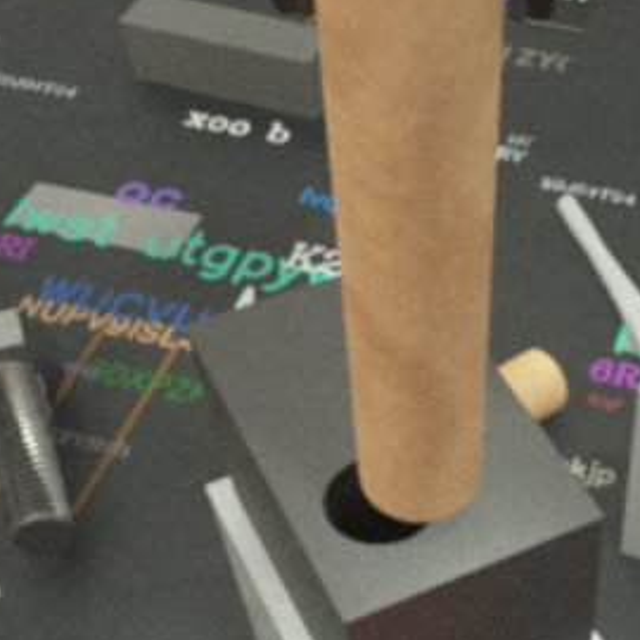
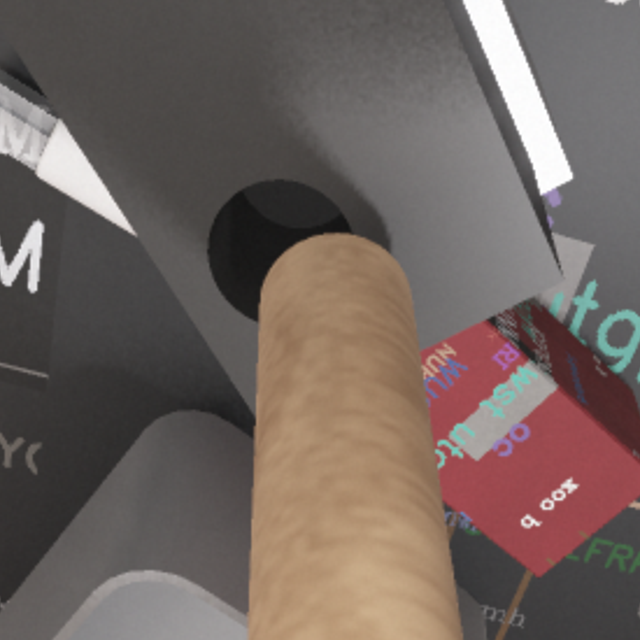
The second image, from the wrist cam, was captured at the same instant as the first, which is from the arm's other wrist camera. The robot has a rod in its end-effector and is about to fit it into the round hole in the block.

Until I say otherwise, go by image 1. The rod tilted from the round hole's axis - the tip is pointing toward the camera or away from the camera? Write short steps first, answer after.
If it were straight, the rod would be seen about 42° from end-on
It's seen about 37° from end-on
Its back end leans 42 - 37 = 5° toward the camera, so its tip points away from the camera
=> away
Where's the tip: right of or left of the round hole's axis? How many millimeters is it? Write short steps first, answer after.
Tip at (420, 478), round hole at (381, 499)
Gap along the axis ≈ 8.0 mm
Pushed straight in, it lands at (424, 511)
Its miss has a component of 41.0 px right
Scale that way ≈ 6.19 px/mm
Offset = 41.0 / 6.19 = 6.6 mm
=> right, 6.6 mm
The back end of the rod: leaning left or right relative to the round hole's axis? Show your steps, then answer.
Tip at (420, 478)
50 mm back along its center line: (415, 220)
If it were straight, that would be at (390, 200)
The difference has a component of 21.0 px right
At about 8.34 px/mm, that's 21.0 / 8.34 = 2.5 mm
Its back end leans asin(2.5 / 50) = 3° that way, so its tip points left
=> right
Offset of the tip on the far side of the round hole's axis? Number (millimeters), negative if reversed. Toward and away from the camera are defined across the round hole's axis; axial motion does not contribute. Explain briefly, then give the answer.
Image 1: tip at (420, 478), round hole at (381, 499)
Image 2: tip at (335, 301), round hole at (282, 256)
Let g be the gap along the axis, d the offset away from image 1's camera, and s the offset to the right in image 1
s ≈ 6.6 mm
In image 1 it looks 2.4 mm out along the axis: 0.65 g + 0.76 d - 0.02 s = 2.4
In image 2 it looks 3.7 mm out along the axis: 0.37 g - 0.86 d - 0.35 s = 3.7
Solving: g = 8.0 mm, d = -3.5 mm
=> -3.5
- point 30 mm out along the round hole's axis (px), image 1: (360, 360)
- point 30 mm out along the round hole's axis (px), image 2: (262, 363)
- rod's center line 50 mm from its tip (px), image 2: (350, 556)
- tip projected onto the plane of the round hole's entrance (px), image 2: (337, 275)
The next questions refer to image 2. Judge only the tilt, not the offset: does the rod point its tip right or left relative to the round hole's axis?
left
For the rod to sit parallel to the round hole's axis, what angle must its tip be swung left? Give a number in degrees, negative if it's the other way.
-4
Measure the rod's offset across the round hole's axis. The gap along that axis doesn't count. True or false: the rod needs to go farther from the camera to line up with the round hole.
False
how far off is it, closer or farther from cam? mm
farther, 1.3 mm
